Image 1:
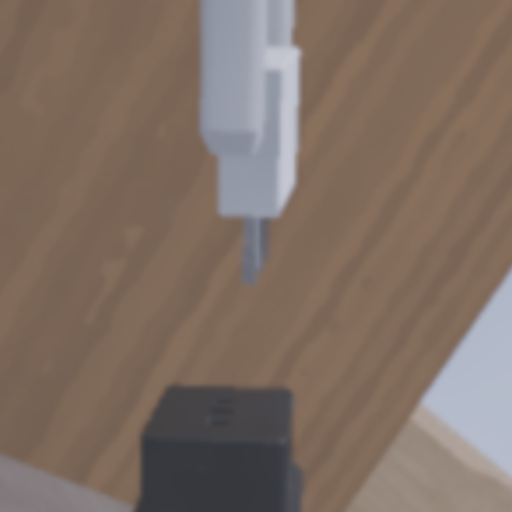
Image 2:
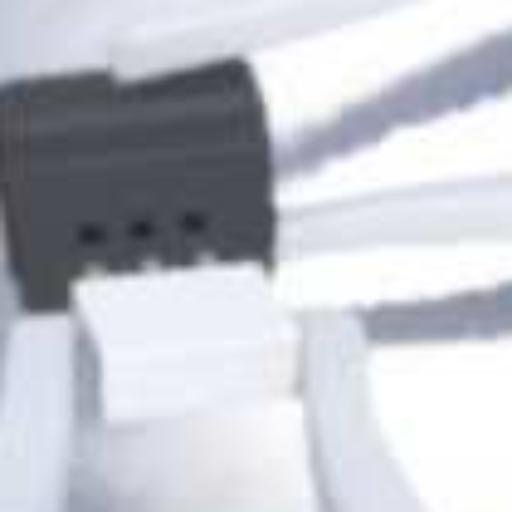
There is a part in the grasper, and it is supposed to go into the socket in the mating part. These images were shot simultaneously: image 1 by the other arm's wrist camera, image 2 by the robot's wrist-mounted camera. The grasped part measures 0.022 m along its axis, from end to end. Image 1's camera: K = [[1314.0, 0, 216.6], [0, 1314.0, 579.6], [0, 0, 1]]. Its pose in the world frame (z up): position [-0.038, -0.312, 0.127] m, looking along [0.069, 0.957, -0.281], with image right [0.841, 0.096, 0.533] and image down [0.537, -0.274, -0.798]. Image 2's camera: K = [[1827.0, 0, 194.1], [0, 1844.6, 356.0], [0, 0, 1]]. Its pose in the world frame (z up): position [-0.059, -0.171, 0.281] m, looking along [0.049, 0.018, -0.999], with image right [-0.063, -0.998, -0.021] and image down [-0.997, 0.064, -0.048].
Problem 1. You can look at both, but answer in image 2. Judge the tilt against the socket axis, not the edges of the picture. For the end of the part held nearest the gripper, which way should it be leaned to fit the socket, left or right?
left

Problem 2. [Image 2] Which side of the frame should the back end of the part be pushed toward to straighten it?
Left

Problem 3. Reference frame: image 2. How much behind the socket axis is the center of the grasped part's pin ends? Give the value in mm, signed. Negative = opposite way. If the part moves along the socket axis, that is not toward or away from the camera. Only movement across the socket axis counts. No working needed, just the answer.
-3.4

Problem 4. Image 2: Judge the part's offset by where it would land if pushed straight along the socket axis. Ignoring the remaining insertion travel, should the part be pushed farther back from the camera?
Yes.

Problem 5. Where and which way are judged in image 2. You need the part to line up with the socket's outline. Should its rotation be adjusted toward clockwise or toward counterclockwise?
It should be adjusted toward counterclockwise.
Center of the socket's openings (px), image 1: (222, 409)
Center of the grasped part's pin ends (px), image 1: (256, 270)
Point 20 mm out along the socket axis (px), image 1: (225, 228)
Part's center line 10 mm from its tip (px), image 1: (258, 176)
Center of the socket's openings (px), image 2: (142, 231)
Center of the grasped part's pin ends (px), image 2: (148, 268)
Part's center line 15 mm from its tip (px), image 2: (184, 340)
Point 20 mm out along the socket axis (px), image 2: (156, 324)
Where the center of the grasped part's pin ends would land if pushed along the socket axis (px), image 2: (138, 199)
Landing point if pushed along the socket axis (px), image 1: (252, 410)

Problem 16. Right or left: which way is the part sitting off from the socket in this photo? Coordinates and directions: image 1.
right

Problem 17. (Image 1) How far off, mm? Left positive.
-3.4 mm
